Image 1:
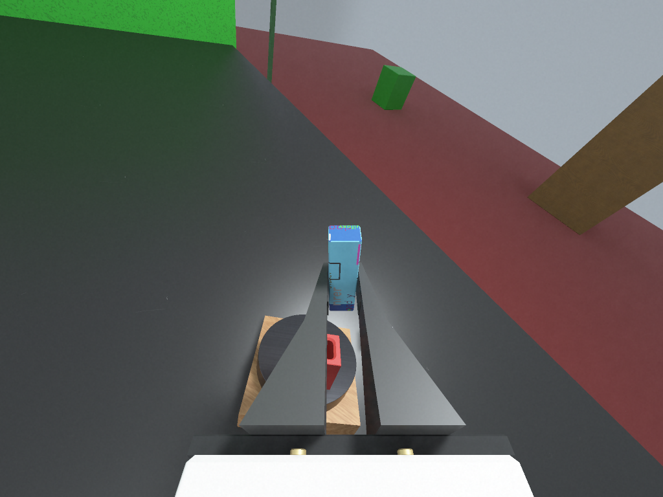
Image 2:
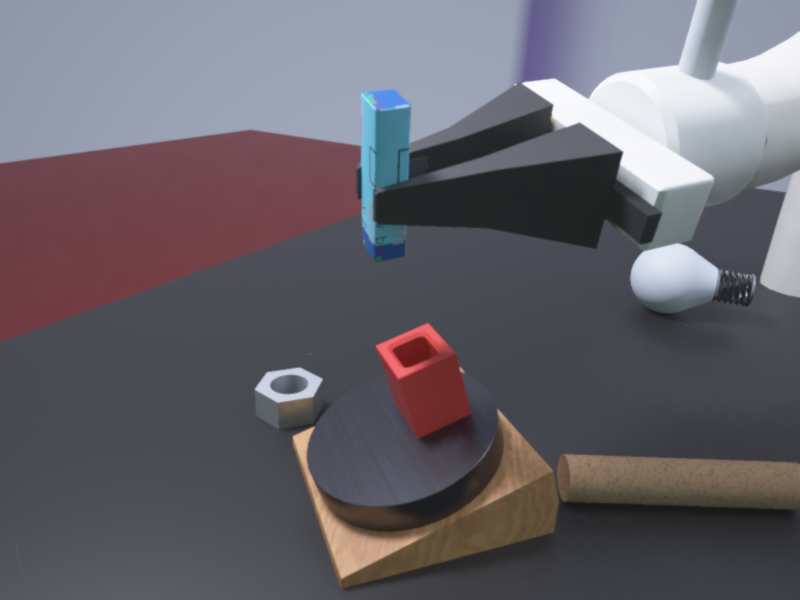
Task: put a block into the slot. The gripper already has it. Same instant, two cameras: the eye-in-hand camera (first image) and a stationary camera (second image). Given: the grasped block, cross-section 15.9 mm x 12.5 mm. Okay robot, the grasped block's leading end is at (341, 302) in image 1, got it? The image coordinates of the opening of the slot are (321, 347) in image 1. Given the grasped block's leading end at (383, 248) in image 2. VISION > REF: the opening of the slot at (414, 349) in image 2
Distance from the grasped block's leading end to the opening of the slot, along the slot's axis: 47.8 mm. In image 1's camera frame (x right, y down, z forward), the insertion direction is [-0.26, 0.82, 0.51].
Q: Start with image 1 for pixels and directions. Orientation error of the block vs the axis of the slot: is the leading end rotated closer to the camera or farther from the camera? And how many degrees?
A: 16° farther
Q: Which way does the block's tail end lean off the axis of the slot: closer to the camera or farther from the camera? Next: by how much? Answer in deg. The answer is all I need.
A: 16° closer
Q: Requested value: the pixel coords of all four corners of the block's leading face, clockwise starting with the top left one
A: (329, 295), (352, 295), (353, 311), (329, 311)
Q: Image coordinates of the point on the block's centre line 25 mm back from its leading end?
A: (342, 278)
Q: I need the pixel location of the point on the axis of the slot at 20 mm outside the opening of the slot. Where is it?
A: (328, 329)
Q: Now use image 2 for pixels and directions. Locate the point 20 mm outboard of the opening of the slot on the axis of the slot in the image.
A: (402, 309)
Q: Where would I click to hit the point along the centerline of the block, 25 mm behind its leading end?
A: (384, 192)
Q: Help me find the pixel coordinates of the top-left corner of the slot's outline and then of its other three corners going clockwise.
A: (389, 346), (422, 331), (440, 351), (405, 367)
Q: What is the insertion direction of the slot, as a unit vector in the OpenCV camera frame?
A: [0.25, 0.84, 0.48]
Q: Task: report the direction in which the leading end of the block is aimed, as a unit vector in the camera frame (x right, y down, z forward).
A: [-0.03, 0.77, 0.63]
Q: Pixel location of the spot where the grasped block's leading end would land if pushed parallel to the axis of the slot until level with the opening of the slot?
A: (412, 347)
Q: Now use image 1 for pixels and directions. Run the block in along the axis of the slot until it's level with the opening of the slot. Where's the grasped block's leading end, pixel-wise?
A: (323, 347)
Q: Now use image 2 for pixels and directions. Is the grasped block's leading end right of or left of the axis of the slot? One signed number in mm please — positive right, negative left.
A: -0.2
